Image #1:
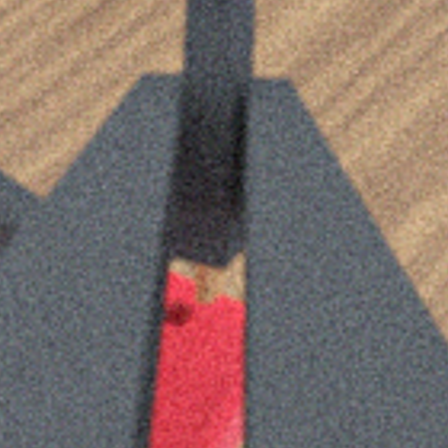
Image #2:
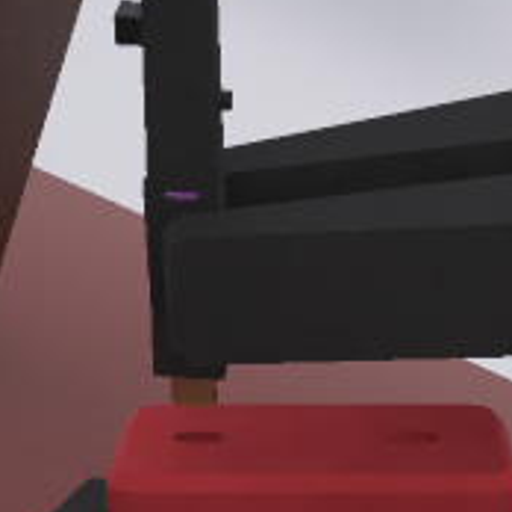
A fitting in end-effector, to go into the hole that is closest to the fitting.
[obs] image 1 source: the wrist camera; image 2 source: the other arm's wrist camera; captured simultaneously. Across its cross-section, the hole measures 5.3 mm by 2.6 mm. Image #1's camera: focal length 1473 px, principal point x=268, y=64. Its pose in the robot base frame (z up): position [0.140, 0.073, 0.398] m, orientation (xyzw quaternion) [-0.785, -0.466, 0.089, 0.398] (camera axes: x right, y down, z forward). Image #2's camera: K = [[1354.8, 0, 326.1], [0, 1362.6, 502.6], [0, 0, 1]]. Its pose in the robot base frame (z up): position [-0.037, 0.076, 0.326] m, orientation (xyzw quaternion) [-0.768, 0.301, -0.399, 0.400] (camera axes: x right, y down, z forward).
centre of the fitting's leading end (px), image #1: x=209, y=294
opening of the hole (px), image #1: x=178, y=312
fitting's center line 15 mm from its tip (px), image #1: x=215, y=157
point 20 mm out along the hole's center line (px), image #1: x=239, y=142
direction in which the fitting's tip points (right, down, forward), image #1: [-0.05, 0.95, 0.32]
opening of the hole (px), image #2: x=200, y=436
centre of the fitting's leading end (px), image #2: x=194, y=400
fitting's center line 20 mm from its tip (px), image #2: x=187, y=225
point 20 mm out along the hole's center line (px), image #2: x=192, y=240
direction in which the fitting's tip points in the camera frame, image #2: [-0.04, 0.75, 0.66]
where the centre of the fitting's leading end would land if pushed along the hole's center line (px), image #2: x=195, y=428
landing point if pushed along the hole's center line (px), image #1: x=200, y=318

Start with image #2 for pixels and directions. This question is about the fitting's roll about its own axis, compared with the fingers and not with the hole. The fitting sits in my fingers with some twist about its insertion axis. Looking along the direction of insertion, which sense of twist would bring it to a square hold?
Counterclockwise

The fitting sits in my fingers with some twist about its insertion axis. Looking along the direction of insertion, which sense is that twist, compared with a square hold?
Clockwise

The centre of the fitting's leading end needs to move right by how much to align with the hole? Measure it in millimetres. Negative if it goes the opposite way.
0.5

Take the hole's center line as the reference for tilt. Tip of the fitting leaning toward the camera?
No

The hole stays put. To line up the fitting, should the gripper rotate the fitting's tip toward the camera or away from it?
Rotate the tip 16° toward the camera.

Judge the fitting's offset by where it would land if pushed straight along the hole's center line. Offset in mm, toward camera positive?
-2.3 mm

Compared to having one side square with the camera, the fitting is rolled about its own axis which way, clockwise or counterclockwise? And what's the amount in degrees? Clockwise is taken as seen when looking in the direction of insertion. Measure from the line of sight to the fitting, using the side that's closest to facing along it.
Can't tell exactly from this view: somewhere between 20° clockwise and 10° counterclockwise. I'd look again from closer, or from another side.
